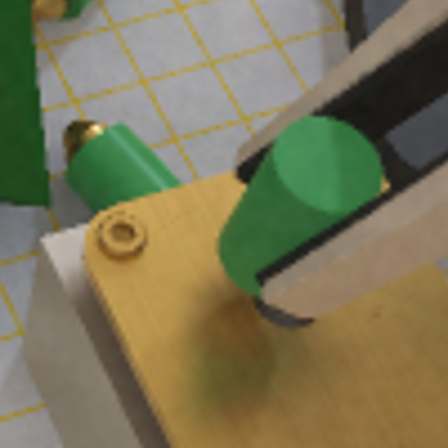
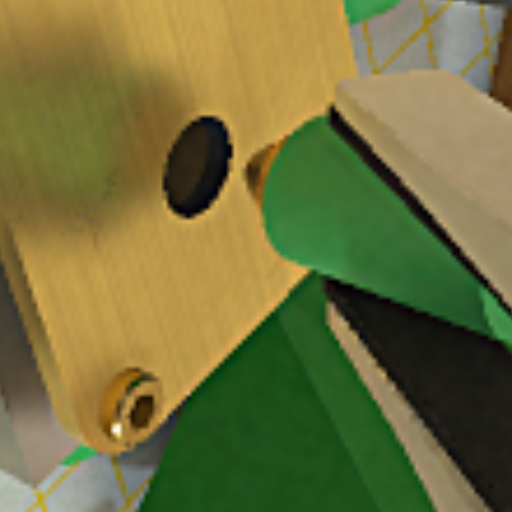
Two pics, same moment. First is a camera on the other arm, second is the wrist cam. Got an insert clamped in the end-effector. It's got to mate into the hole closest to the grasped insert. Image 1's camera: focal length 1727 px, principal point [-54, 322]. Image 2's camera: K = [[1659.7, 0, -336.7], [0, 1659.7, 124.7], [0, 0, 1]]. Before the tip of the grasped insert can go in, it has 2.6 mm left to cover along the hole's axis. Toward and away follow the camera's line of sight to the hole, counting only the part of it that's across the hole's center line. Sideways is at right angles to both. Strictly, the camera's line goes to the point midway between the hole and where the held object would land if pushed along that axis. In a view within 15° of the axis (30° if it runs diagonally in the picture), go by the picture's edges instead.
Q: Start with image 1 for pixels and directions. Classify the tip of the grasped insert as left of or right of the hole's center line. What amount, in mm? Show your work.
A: Tip at [251, 279], hole at [287, 297]
Gap along the axis ≈ 2.6 mm
Pushed straight in, it lands at [247, 289]
Its miss has a component of 40.5 px left
Scale that way ≈ 7.74 px/mm
Offset = 40.5 / 7.74 = 5.2 mm
Answer: Left, 5.2 mm
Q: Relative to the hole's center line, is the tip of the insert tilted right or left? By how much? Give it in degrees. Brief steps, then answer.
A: Tip at [251, 279]
20 mm back along its center line: [306, 197]
If it were straight, that would be at [285, 191]
The difference has a component of 21.5 px right
At about 8.45 px/mm, that's 21.5 / 8.45 = 2.5 mm
Its tail end leans asin(2.5 / 20) = 7° that way, so its tip points left
Answer: Left, 7 degrees
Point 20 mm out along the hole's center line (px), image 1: [324, 212]
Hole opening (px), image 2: [198, 167]
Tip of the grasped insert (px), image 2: [260, 170]
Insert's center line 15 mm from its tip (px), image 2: [403, 216]
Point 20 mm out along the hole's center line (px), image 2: [408, 229]
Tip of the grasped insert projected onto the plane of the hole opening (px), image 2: [235, 163]
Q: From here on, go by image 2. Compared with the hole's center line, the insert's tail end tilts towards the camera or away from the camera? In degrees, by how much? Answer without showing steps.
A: Towards, 7 degrees
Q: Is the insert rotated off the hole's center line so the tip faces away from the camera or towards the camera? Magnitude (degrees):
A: Away, 7 degrees
